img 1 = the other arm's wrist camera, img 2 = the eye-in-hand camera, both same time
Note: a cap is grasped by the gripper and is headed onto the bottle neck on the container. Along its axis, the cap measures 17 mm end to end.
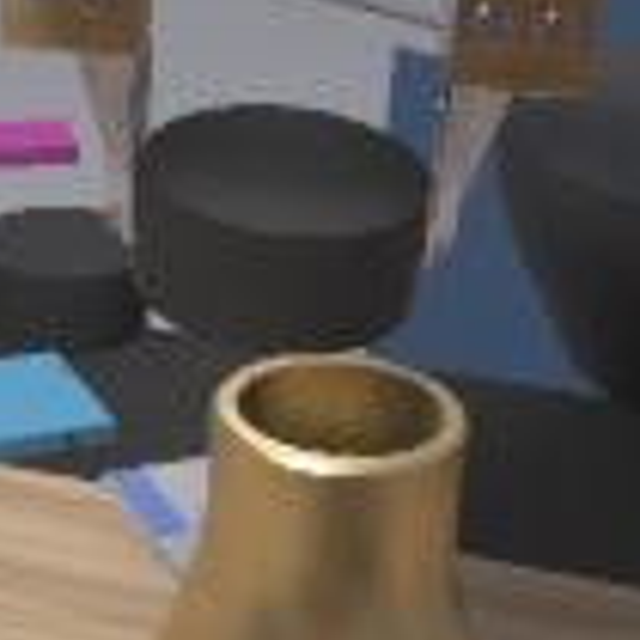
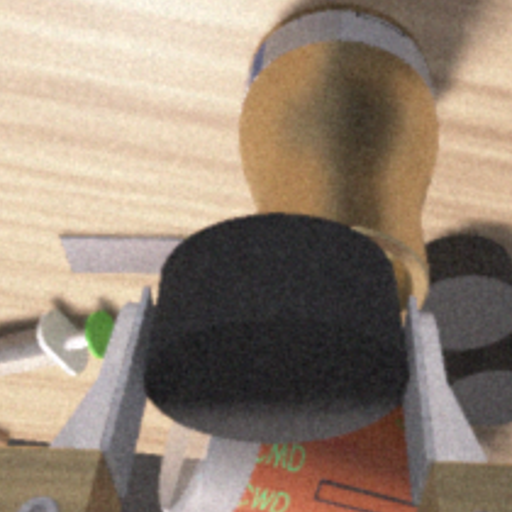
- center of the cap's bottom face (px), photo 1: [272, 284]
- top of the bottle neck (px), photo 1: [340, 407]
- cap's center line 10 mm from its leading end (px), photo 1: [280, 217]
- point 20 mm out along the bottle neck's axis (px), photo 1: [353, 264]
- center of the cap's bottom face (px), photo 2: [278, 288]
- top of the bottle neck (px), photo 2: [340, 291]
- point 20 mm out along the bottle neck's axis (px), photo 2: [341, 387]
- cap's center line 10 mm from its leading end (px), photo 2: [278, 343]
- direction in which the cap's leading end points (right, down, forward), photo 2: [-0.03, -0.73, 0.68]
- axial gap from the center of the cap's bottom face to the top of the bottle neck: 10.5 mm
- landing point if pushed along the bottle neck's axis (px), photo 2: [282, 240]
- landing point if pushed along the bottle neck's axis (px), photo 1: [266, 356]

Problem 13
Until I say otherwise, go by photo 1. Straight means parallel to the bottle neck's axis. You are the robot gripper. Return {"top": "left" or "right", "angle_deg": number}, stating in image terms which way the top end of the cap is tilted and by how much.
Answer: {"top": "right", "angle_deg": 3}

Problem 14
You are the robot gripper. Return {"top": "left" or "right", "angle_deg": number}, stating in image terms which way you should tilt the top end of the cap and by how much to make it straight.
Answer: {"top": "left", "angle_deg": 3}

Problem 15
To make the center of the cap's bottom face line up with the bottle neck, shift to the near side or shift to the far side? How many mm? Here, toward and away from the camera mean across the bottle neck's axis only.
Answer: near side, 13.4 mm

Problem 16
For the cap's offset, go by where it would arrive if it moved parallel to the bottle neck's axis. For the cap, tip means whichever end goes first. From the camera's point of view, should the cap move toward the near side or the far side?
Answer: Toward the near side.

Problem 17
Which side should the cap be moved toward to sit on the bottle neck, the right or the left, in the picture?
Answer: right

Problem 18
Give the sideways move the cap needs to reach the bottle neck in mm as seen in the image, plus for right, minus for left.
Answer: +10.1 mm

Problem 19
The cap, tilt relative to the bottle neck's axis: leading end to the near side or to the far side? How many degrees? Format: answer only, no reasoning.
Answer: far side, 5 degrees

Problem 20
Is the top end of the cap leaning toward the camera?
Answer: Yes

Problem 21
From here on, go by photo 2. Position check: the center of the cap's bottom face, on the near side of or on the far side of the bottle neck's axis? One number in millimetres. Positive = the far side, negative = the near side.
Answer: -13.1

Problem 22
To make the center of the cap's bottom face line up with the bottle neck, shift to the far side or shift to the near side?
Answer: far side
